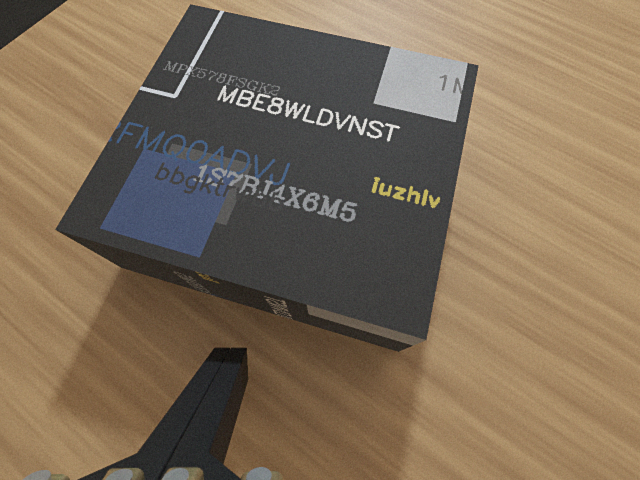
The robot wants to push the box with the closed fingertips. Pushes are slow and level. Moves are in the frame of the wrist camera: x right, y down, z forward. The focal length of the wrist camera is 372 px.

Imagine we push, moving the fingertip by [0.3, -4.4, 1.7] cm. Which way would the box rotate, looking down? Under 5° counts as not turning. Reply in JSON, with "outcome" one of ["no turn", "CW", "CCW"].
{"outcome": "CW"}

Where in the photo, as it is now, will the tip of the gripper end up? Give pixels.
[250, 237]

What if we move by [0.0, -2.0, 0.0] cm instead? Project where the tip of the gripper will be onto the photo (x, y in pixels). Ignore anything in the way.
[231, 305]
